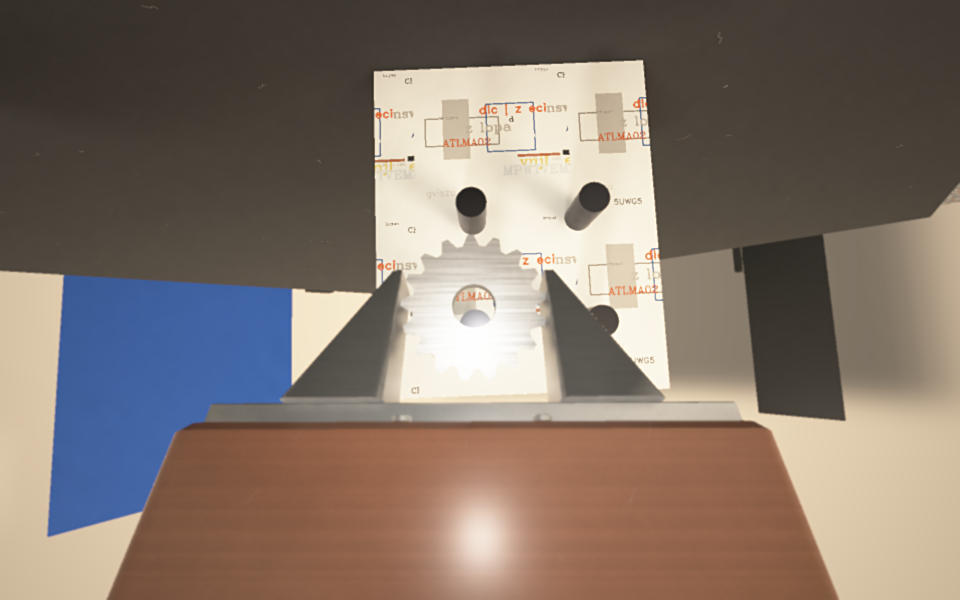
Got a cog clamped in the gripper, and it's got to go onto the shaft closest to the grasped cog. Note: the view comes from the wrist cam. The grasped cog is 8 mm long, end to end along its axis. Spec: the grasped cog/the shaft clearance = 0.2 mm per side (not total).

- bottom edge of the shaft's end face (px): [475, 341]
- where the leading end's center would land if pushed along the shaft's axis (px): [475, 313]
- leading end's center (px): [473, 308]
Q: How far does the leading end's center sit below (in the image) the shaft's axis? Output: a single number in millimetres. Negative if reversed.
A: -4.8
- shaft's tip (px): [475, 325]
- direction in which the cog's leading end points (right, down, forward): [-0.02, 0.11, 0.99]
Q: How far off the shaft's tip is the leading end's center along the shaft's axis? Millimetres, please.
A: Unclear when looking along the axis: roughly 28 to 44 mm. A look from the side would settle it.
